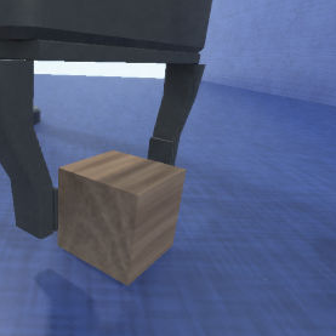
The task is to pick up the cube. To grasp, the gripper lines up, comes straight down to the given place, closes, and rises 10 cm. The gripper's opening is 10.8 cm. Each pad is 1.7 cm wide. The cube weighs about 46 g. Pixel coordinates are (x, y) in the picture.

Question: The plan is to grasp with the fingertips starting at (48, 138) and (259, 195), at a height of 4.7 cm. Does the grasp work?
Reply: No.
